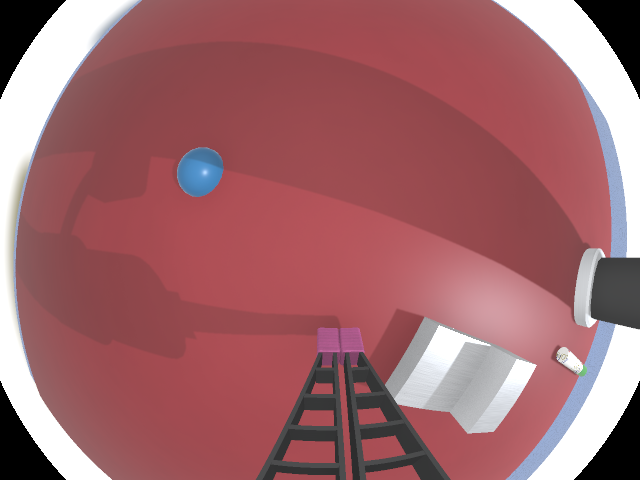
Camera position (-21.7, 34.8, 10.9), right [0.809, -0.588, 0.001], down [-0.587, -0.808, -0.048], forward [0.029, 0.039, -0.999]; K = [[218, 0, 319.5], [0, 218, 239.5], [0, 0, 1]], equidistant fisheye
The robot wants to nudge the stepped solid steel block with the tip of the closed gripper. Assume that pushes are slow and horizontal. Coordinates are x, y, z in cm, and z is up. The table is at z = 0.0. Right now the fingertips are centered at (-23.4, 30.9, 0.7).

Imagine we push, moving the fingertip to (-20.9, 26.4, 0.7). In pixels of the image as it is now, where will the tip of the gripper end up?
(420, 363)

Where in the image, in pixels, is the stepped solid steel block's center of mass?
(469, 379)

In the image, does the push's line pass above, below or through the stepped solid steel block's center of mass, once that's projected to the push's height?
Through it

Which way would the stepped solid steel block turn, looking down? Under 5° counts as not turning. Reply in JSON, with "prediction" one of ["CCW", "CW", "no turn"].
{"prediction": "no turn"}
